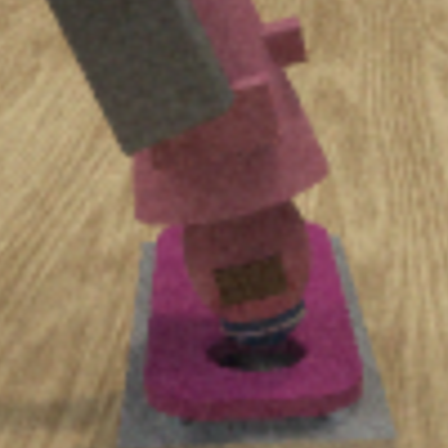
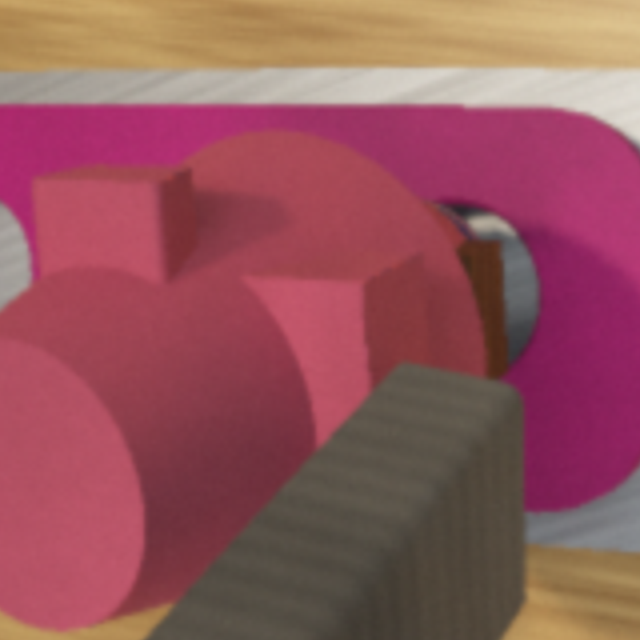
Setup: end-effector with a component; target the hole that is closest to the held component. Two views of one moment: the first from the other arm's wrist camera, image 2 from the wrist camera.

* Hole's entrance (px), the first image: [257, 350]
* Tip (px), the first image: [269, 339]
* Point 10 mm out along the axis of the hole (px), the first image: [256, 297]
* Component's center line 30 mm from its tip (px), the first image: [228, 176]
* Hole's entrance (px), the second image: [451, 295]
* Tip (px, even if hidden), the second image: [436, 272]
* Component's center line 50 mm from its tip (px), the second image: [133, 429]
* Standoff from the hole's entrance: 1.6 mm
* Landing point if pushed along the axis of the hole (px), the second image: [443, 272]
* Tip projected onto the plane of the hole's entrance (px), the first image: [269, 348]
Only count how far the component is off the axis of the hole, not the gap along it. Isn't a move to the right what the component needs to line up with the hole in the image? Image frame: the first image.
No
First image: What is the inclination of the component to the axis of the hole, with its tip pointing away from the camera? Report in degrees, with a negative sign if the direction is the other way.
-2
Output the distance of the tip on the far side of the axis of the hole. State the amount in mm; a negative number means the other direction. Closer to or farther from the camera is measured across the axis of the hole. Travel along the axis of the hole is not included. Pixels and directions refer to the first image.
0.9
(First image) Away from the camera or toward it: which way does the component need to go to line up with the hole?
toward
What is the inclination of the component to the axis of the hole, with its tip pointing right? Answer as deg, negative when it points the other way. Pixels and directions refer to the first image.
12
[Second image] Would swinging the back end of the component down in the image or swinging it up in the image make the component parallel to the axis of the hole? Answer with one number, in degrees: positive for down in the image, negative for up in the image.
-12
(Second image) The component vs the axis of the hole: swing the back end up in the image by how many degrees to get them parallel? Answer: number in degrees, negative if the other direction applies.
12
